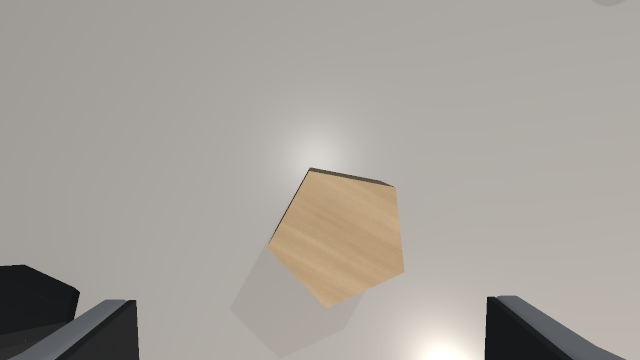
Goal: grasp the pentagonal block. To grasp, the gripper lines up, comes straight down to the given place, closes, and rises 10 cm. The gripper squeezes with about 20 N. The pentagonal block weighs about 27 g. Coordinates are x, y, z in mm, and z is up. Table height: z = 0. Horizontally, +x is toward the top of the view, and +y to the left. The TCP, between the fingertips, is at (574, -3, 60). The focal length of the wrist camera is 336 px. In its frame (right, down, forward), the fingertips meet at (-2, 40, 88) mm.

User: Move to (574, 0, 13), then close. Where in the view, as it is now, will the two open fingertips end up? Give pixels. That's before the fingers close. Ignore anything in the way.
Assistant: (192, 270) and (418, 268)

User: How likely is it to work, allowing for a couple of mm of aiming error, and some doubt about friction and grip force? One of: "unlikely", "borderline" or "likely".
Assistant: likely

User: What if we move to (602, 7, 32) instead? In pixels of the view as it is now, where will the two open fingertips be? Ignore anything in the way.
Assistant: (149, 211) and (417, 210)

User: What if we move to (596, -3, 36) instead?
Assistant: (174, 230) and (449, 228)

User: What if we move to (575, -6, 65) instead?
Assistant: (140, 340) and (504, 336)

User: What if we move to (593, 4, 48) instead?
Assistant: (133, 250) and (442, 248)

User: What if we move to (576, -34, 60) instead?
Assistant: (255, 325) and (597, 322)
